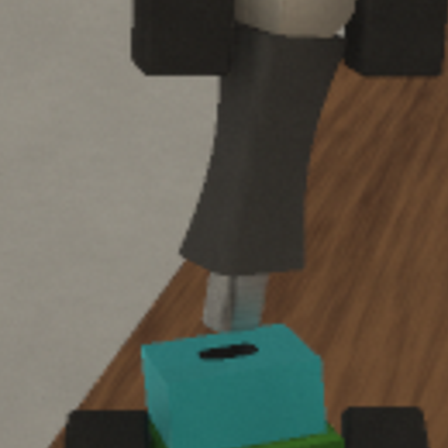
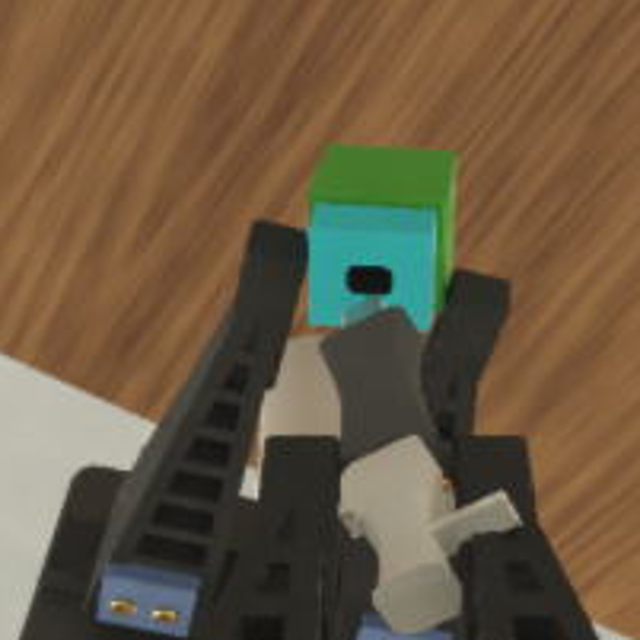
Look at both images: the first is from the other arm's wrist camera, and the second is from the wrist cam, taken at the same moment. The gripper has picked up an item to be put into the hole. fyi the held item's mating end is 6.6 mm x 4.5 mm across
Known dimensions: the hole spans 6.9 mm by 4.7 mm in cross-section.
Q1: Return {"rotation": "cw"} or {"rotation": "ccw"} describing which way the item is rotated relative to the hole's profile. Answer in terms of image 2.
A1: {"rotation": "ccw"}
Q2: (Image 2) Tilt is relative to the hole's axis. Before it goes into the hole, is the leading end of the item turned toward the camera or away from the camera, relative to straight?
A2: toward
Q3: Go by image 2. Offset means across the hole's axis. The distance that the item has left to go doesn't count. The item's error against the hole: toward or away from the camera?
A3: Away
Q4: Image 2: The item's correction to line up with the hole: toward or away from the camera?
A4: Toward
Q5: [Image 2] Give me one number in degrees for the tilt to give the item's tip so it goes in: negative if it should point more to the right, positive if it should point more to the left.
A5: -14°
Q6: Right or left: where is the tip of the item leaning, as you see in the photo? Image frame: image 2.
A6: left
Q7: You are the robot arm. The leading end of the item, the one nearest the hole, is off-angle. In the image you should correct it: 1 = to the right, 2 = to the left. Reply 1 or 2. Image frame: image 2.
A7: 1
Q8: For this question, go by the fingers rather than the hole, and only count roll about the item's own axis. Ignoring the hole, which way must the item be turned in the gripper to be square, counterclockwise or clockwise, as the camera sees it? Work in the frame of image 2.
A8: It must be turned clockwise in the gripper.
